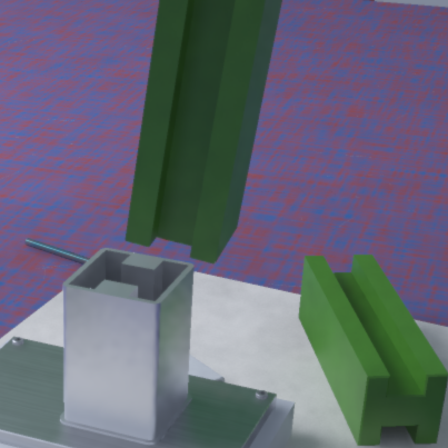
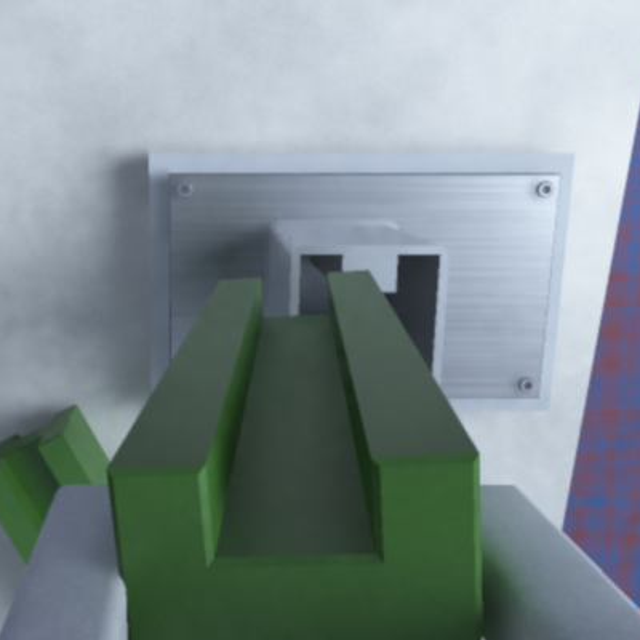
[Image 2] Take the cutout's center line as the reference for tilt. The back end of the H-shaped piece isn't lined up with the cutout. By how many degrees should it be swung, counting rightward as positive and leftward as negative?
+7.0°
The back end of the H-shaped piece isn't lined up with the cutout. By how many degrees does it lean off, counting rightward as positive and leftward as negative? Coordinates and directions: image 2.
-7.0°
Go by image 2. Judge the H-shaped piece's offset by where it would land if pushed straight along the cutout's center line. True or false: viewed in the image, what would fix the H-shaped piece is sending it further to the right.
True
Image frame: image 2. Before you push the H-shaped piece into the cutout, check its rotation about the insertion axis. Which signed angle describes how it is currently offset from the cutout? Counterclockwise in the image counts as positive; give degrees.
+5.2°
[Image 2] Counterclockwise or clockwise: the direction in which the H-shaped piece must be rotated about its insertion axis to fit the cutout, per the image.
clockwise
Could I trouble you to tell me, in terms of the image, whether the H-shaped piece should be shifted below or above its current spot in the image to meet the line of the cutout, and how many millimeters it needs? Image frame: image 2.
Above, 1.9 mm
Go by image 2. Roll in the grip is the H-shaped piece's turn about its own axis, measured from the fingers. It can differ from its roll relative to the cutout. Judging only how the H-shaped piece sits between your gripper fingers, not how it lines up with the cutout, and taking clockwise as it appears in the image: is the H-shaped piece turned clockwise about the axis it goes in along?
No
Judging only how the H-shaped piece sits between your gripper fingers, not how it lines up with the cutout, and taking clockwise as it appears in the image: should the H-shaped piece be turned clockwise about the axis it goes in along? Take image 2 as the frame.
Yes
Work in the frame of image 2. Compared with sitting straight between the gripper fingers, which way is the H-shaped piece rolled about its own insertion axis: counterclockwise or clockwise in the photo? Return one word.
counterclockwise
